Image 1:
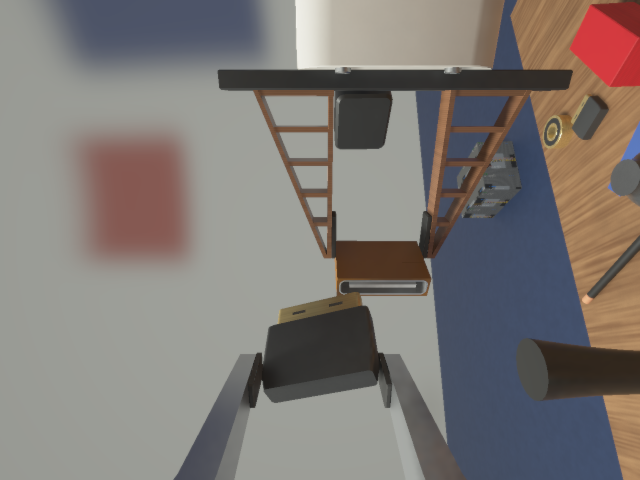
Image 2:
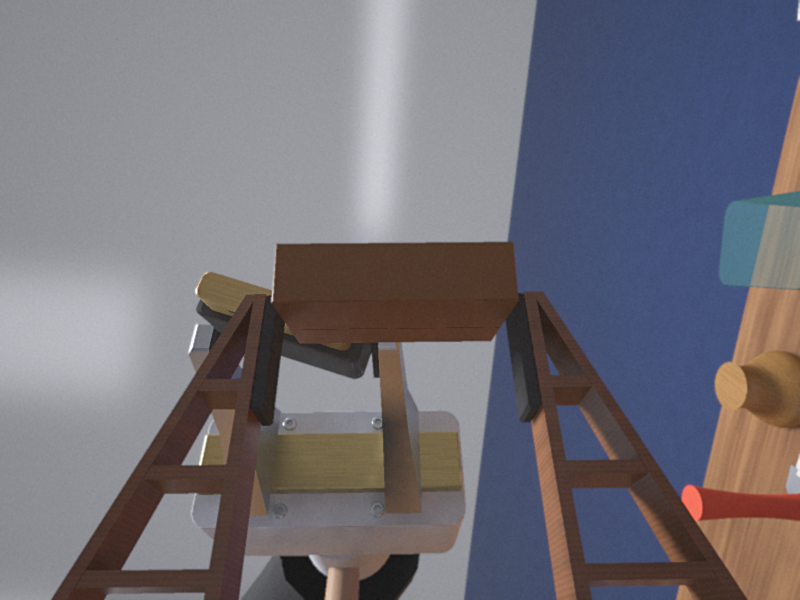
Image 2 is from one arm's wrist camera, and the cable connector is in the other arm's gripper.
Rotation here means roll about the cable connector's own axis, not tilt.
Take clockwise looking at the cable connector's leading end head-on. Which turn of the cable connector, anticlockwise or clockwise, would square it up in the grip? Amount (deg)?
anticlockwise, 18°
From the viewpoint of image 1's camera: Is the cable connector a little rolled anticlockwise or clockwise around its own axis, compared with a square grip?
anticlockwise
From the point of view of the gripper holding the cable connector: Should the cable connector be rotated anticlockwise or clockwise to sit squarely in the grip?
clockwise
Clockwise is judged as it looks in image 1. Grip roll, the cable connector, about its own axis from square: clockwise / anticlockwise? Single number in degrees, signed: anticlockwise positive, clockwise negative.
18
